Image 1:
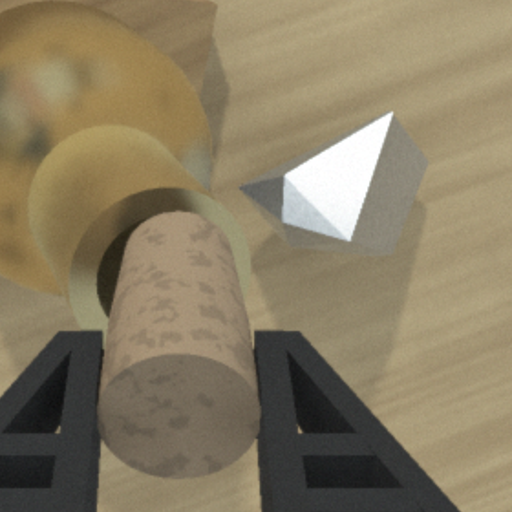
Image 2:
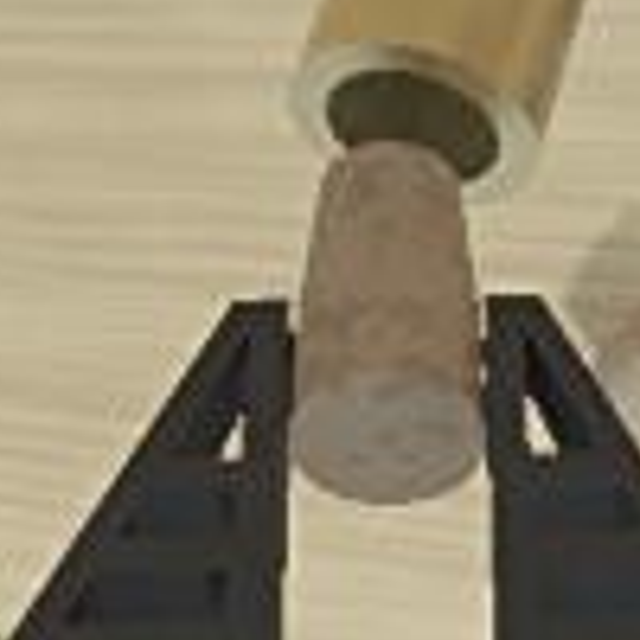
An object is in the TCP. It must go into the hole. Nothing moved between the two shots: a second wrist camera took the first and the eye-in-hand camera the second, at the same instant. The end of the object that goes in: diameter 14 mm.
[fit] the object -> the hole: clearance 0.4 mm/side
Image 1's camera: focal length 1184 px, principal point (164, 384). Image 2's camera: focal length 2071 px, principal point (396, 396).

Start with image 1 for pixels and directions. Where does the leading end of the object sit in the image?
(178, 258)
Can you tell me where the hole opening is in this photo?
(161, 278)
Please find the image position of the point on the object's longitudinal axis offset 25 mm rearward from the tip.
(178, 408)
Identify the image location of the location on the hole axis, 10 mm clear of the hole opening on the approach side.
(186, 313)
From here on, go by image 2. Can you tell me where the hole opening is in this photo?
(412, 129)
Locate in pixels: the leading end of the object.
(389, 195)
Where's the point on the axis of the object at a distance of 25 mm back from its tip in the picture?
(387, 427)
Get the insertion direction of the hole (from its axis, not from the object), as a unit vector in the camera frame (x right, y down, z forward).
[0.27, -0.84, 0.47]
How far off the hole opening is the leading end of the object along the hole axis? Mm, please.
4 mm
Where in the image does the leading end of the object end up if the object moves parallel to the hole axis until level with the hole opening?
(403, 155)
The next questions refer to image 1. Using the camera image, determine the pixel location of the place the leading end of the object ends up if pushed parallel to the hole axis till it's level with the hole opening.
(168, 245)
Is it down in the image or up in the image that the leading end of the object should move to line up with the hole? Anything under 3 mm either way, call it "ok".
down
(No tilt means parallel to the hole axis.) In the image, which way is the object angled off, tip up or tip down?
Tip up
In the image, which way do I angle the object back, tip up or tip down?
Tip down
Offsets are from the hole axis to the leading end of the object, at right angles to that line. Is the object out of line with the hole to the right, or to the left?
right
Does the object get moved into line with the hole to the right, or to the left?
left
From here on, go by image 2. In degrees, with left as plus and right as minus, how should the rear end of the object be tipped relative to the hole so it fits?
+12°
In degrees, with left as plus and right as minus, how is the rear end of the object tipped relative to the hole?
-12°
